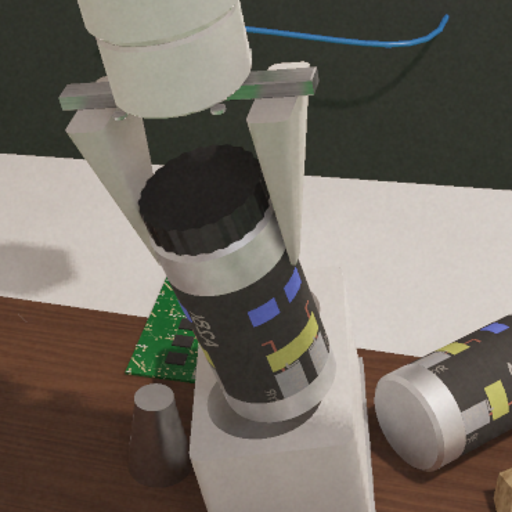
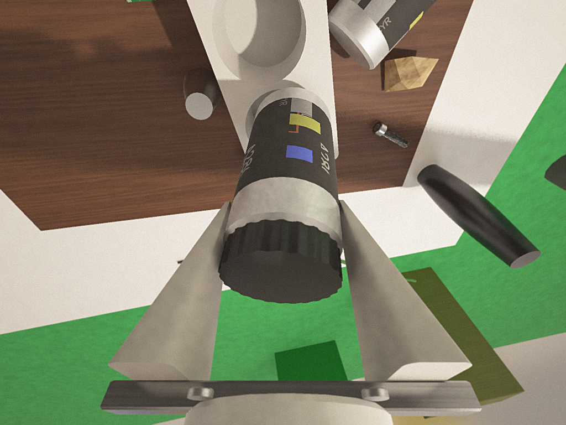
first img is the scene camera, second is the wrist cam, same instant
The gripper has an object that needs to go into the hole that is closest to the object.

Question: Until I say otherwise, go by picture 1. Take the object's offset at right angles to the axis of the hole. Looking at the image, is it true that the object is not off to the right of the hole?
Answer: No
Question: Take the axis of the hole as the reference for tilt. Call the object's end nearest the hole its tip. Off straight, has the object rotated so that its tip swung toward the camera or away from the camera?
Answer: Away from the camera
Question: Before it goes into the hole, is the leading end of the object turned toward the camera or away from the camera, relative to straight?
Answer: away
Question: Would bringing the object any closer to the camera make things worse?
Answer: No
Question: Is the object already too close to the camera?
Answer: No
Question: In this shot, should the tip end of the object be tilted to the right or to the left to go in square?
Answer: It should be tilted to the left.
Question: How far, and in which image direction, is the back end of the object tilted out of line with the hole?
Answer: 7° to the left
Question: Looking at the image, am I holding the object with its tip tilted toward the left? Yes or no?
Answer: No
